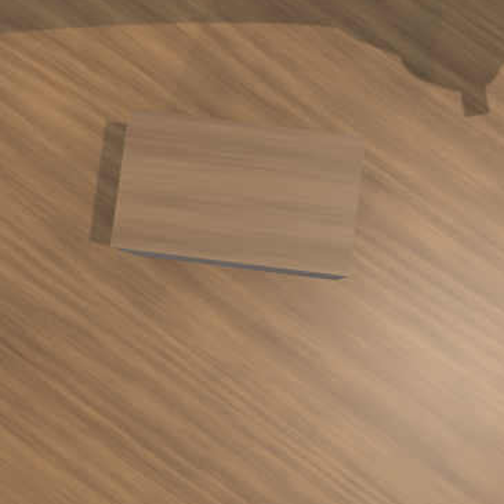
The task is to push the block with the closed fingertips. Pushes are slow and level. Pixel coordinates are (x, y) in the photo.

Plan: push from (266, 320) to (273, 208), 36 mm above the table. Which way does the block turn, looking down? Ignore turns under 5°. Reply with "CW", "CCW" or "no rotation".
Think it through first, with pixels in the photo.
In the photo, it goes mostly up.
The center of mass is at (241, 201).
The push's line passes right of the center of mass.
Pushing up, right of the center of mass, turns it counterclockwise.
Answer: CCW
